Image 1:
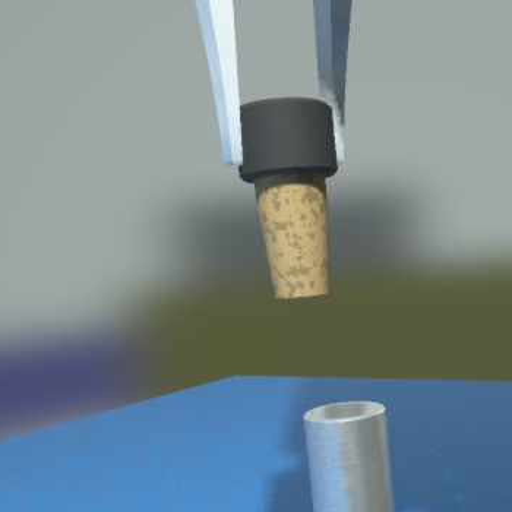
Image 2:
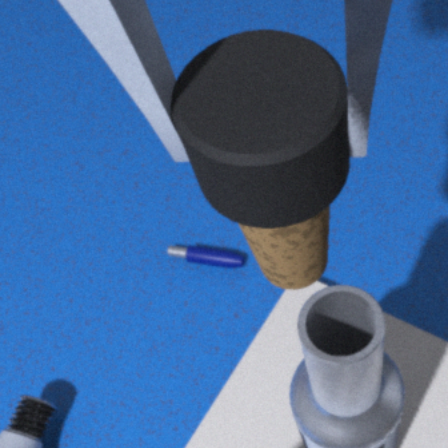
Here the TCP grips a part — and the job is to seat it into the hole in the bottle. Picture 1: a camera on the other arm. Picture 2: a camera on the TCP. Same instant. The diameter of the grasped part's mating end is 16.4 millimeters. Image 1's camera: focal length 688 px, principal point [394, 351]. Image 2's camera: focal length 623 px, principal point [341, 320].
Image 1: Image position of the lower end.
[302, 295]
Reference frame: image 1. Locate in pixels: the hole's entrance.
[344, 410]
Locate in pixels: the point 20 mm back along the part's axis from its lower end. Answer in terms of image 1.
[293, 211]
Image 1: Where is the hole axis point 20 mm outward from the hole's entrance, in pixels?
[336, 332]
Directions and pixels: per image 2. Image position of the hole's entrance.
[341, 323]
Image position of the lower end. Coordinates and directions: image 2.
[294, 259]
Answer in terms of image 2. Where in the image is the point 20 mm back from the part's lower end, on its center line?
[280, 197]
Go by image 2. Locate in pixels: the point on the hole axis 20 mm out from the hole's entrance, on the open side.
[337, 283]
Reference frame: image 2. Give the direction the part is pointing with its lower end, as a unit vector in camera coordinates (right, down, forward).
[0.04, 0.41, 0.91]
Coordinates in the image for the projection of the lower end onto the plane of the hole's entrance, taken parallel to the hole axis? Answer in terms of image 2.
[307, 323]
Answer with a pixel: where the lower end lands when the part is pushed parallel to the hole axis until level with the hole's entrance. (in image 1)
[315, 416]
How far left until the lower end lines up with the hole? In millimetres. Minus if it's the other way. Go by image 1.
-7.3
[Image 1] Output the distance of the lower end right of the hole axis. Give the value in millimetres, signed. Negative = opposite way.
-7.3
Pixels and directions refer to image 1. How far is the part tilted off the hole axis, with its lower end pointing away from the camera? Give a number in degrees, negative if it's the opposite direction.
0
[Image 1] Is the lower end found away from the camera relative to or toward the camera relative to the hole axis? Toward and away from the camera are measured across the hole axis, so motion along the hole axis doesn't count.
toward
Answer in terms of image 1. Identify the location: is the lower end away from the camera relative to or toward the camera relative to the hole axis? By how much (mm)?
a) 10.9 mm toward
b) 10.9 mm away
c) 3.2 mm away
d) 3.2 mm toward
d
